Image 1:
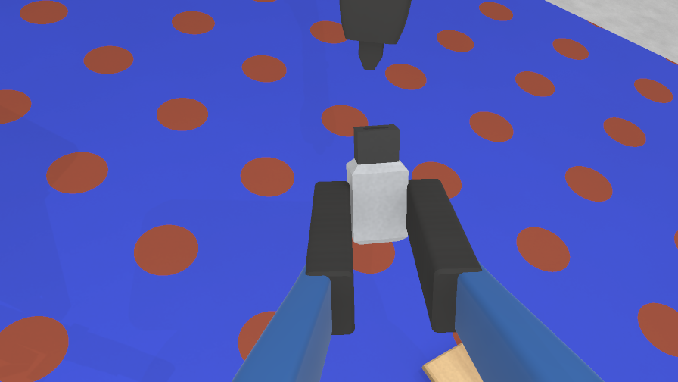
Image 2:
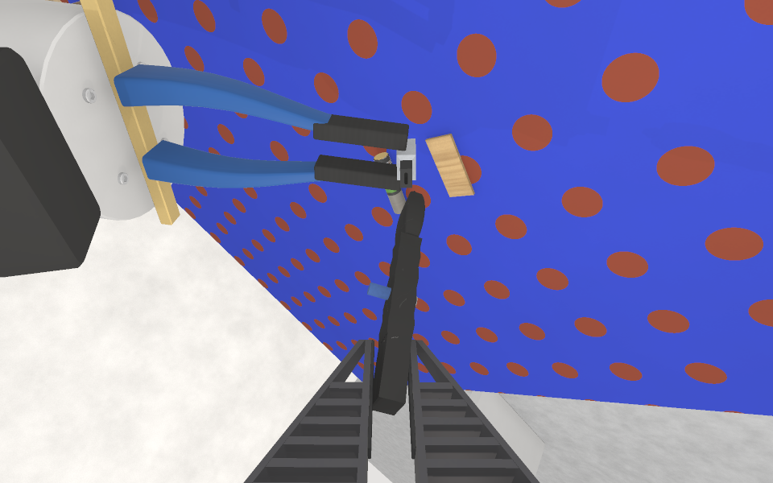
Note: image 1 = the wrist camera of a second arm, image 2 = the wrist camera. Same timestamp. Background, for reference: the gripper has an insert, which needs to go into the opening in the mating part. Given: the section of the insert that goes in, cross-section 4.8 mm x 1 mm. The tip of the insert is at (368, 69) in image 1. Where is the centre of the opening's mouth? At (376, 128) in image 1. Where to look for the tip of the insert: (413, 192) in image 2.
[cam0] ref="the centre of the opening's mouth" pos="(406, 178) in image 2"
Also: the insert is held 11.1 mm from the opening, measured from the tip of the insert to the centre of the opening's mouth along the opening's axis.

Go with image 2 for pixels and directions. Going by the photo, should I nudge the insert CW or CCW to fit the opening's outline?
Nudge it 20° CCW.
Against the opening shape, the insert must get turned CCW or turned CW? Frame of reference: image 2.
CCW
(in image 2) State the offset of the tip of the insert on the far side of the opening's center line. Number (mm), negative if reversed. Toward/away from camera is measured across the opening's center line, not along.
-1
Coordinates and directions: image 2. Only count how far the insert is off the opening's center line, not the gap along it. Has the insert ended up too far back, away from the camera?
No
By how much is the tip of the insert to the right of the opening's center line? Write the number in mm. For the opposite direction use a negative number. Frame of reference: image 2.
+3
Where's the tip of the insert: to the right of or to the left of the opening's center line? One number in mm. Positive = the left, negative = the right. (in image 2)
-3
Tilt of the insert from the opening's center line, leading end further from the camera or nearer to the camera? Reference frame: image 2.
Nearer
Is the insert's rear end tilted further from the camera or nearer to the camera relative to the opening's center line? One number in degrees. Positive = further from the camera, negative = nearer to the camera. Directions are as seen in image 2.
+5
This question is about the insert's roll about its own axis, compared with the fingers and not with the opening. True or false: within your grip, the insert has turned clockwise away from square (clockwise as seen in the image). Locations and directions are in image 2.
True
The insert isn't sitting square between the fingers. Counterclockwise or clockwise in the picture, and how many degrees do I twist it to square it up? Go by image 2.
Counterclockwise, 16°
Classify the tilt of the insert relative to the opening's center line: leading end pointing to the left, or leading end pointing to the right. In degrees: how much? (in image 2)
Right, 5°
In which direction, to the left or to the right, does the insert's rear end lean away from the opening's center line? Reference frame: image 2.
Left
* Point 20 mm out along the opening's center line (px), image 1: (375, 22)
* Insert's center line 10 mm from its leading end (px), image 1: (373, 16)
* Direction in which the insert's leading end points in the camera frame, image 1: [-0.07, 0.91, 0.40]
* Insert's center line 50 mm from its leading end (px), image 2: (398, 309)
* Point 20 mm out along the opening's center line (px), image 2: (405, 208)
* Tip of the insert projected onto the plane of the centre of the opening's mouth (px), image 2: (413, 176)
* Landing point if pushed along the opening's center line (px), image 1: (369, 125)
